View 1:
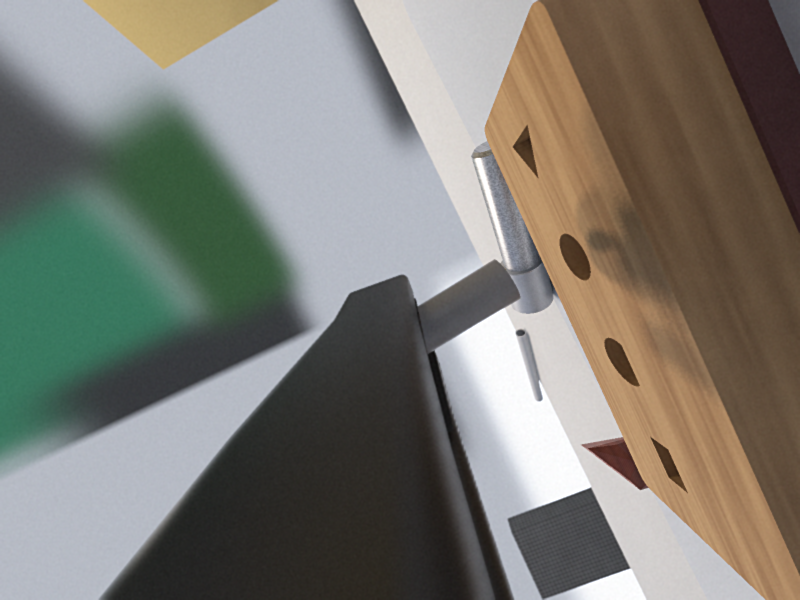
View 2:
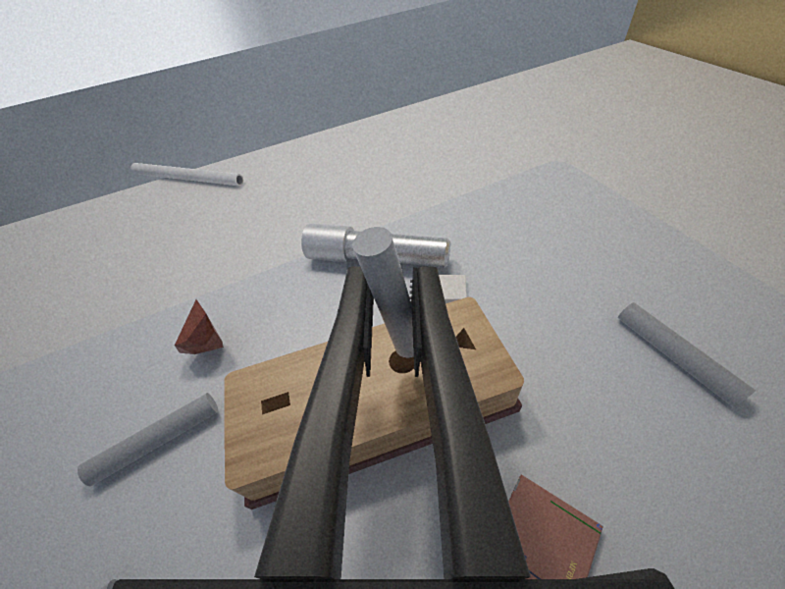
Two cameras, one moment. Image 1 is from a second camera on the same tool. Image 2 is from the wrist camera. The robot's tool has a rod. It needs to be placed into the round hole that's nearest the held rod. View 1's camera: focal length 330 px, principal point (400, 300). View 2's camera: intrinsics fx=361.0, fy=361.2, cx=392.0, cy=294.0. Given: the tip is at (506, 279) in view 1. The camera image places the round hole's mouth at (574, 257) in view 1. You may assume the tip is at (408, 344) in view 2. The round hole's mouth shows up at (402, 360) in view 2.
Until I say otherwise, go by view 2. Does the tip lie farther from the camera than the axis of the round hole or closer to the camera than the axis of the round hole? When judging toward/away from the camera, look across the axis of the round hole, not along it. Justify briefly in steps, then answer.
View 2: tip at (408, 344), round hole at (402, 360)
View 1: tip at (506, 279), round hole at (574, 257)
Let g be the gap along the axis, d the offset away from view 2's camera, and s the offset to the right in view 2
s ≈ 3.7 mm
In view 2 it looks 6.6 mm out along the axis: 0.49 g + 0.87 d - 0.02 s = 6.6
In view 1 it looks 16.9 mm out along the axis: 0.93 g + 0.35 d - 0.13 s = 16.9
Solving: g = 20.1 mm, d = -3.6 mm
So: Closer

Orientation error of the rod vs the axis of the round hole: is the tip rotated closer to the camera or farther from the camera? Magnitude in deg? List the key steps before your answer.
Tip at (408, 344)
50 mm back along its center line: (383, 274)
If it were straight, that would be at (399, 268)
The difference has a component of 2.3 px closer to the camera
At about 2.08 px/mm, that's 2.3 / 2.08 = 1.1 mm
Its rear end leans asin(1.1 / 50) = 1° that way, so its tip points farther from the camera
So: 1° farther

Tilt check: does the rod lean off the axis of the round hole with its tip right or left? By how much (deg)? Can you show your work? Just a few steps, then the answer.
Tip at (408, 344)
50 mm back along its center line: (383, 274)
If it were straight, that would be at (399, 268)
The difference has a component of 16.4 px left
At about 2.87 px/mm, that's 16.4 / 2.87 = 5.7 mm
Its rear end leans asin(5.7 / 50) = 7° that way, so its tip points right
So: 7° right

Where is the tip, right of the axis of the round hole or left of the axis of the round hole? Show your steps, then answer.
Tip at (408, 344), round hole at (402, 360)
Gap along the axis ≈ 20.2 mm
Pushed straight in, it lands at (411, 366)
Its miss has a component of 7.4 px right
Scale that way ≈ 2.0 px/mm
Offset = 7.4 / 2.0 = 3.7 mm
So: Right
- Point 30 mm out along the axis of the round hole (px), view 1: (475, 302)
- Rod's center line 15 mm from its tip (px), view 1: (458, 308)
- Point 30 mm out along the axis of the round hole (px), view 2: (397, 326)
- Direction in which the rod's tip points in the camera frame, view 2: [0.21, 0.60, 0.77]
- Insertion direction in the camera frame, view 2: [0.10, 0.64, 0.76]
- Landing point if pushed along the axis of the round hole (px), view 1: (577, 246)
